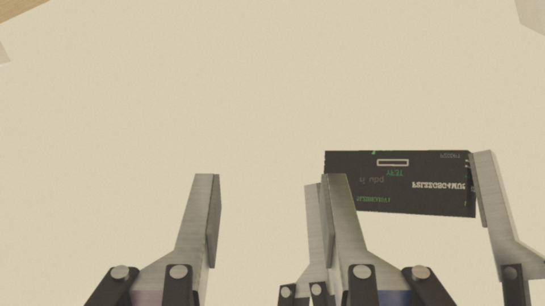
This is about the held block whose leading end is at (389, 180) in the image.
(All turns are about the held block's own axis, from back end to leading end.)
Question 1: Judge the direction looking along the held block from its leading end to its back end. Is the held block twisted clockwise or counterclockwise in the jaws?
clockwise
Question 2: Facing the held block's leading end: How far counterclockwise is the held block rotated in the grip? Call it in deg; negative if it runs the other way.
-11.7
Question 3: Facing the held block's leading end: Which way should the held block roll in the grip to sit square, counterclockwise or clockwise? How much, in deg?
counterclockwise, 11.7 degrees
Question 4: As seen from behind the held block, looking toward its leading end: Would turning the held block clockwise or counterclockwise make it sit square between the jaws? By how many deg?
clockwise, 11.7 degrees
